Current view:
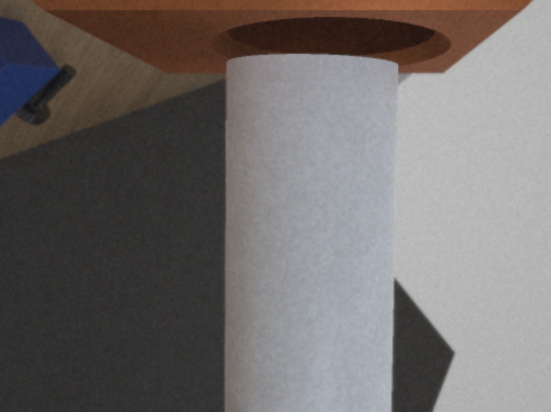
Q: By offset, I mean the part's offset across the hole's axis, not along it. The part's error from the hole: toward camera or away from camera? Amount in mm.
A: Away from camera, 4 mm.
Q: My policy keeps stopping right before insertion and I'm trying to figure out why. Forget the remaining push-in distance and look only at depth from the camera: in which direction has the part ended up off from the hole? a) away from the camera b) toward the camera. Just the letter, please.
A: a
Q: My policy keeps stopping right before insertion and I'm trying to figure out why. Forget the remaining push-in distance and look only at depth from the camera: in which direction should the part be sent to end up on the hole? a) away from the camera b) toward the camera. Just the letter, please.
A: b
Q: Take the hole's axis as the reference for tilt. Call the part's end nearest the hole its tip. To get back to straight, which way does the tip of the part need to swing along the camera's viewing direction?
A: Away from the camera
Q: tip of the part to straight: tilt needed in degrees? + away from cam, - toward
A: +4°
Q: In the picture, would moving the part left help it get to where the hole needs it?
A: No
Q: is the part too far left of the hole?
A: yes
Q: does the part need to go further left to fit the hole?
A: no
